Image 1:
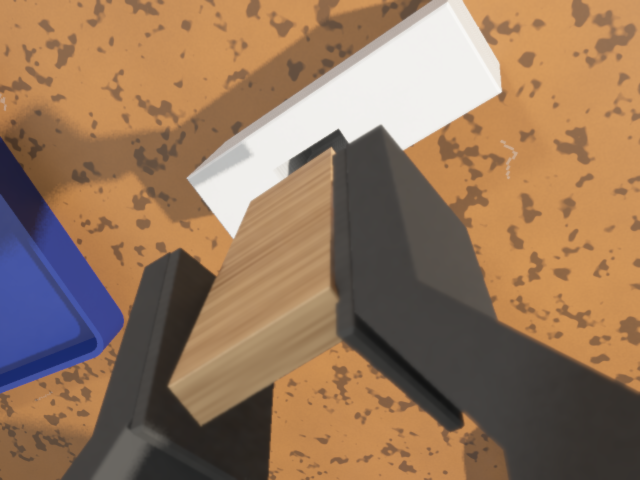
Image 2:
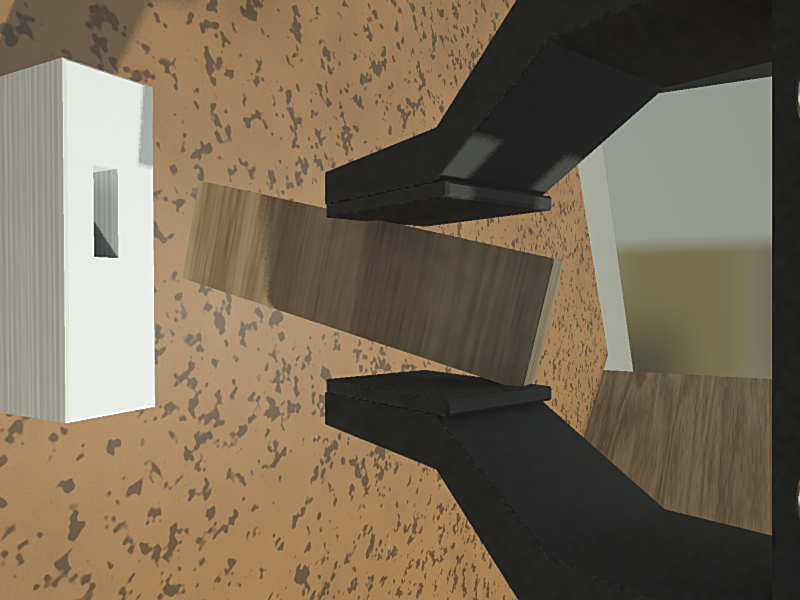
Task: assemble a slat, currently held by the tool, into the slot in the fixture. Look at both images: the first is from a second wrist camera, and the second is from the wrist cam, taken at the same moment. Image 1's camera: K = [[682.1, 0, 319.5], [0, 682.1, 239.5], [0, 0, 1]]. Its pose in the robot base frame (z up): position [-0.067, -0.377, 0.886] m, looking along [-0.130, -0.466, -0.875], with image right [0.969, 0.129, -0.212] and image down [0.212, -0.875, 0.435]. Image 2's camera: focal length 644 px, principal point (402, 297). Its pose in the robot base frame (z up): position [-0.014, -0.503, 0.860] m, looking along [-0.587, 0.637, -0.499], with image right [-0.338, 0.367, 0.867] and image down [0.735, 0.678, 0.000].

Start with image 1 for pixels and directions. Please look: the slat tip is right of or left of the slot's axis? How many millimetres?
3.9 mm right
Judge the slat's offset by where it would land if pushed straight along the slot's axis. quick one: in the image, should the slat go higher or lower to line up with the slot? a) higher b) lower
b
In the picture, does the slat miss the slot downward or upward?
It misses upward in the picture.
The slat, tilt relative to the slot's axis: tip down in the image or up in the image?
down
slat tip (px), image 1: (298, 185)
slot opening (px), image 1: (311, 159)
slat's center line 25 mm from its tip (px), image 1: (291, 217)
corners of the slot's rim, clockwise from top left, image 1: (272, 170), (338, 128), (353, 149), (286, 189)
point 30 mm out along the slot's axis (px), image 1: (282, 203)
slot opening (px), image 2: (106, 212)
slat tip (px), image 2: (200, 230)
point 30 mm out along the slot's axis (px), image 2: (192, 202)
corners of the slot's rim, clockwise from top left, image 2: (93, 164), (117, 168), (118, 258), (93, 257)
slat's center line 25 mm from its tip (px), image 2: (285, 254)
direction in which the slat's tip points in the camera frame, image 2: [-0.84, -0.24, 0.48]
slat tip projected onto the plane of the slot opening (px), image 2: (112, 237)
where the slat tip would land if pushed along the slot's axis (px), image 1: (326, 142)
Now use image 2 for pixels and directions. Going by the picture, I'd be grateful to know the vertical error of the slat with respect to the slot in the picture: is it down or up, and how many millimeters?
Down, 6.3 mm
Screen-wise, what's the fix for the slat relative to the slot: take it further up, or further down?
Take it further up on the screen.
